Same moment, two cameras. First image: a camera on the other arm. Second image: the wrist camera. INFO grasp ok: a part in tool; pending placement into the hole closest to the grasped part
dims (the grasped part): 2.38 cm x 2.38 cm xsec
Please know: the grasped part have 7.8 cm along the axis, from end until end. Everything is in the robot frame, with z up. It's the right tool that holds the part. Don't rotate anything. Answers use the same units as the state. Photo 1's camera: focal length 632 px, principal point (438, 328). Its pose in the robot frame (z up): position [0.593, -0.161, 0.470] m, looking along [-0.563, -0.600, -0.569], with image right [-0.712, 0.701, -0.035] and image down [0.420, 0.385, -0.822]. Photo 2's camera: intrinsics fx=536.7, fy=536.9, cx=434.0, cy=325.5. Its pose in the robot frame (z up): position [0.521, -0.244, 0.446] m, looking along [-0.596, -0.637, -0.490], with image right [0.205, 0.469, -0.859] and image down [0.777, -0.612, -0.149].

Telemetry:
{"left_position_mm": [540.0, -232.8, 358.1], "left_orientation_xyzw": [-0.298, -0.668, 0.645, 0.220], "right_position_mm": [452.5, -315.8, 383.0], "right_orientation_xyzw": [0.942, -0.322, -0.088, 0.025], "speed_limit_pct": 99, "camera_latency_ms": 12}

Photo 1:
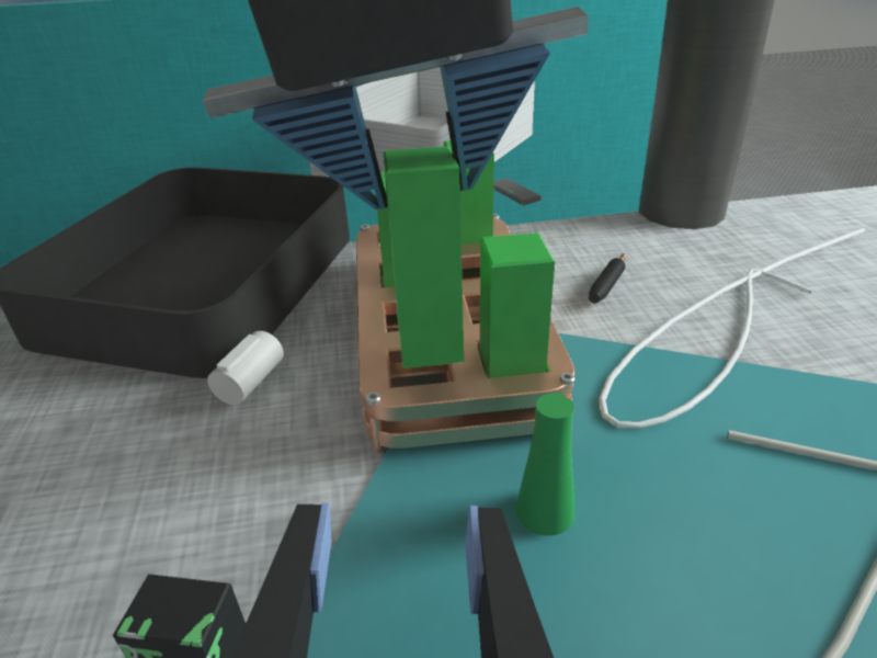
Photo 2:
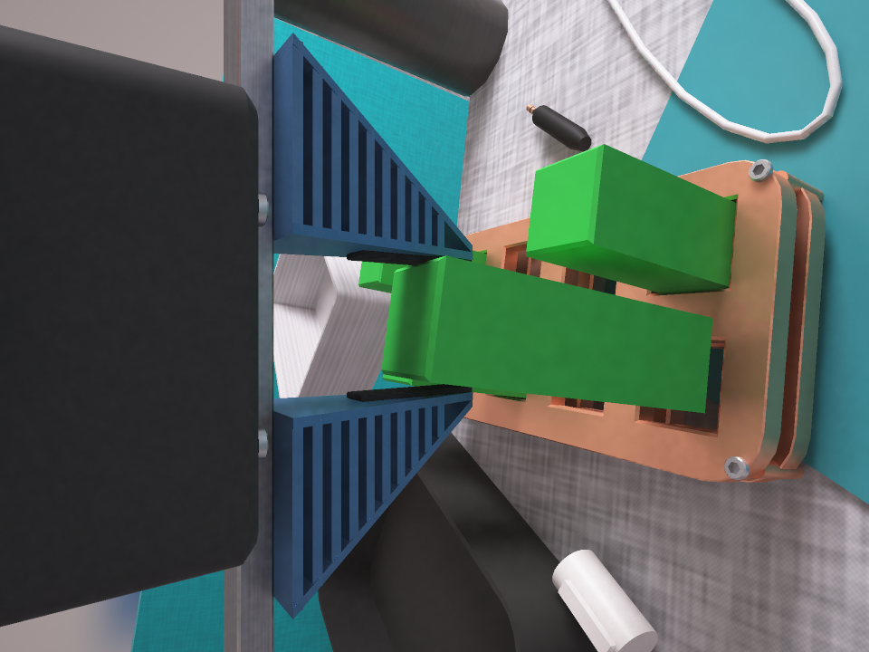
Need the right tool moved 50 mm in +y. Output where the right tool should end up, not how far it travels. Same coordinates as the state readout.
[452.5, -265.8, 383.0]
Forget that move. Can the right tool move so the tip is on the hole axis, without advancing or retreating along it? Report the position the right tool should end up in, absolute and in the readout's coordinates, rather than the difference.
[452.3, -323.4, 383.0]
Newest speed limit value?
99%
